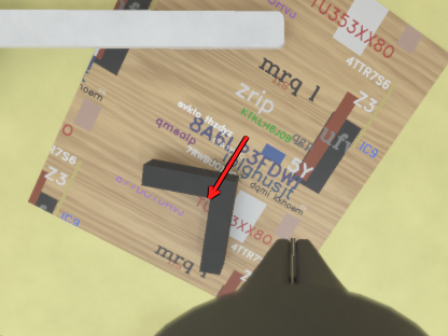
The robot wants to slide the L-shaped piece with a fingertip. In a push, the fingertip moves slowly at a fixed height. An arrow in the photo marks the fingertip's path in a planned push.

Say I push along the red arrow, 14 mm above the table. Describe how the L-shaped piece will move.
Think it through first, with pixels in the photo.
The push goes from [246, 137] to [210, 197].
In the photo, it goes mostly down.
The center of mass is at [204, 206].
The push's line passes through the center of mass.
Pushing down, through the center of mass, slides it with almost no turn.
Answer: It slides along with almost no turn.
